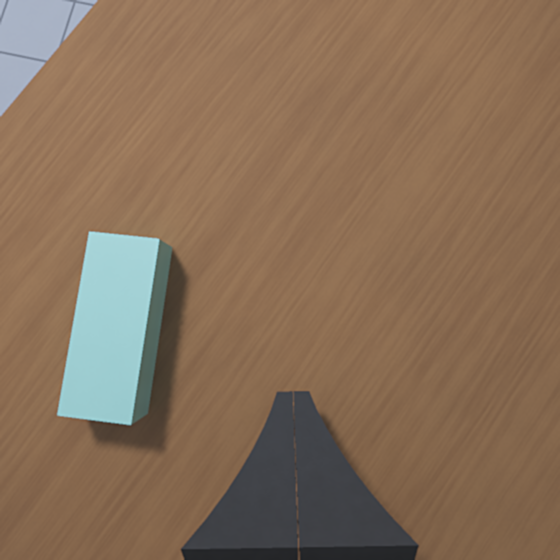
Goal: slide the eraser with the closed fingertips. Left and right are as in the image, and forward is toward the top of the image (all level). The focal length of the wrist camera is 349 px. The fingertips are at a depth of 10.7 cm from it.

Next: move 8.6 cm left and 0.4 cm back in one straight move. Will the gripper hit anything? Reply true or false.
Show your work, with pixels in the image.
Path of the gripper's tip: [293, 397] to [17, 408]
Height above the table: 0.8 cm to 0.8 cm
After 4.2 cm, a finger hits the eraser at [130, 424].
Answer: true
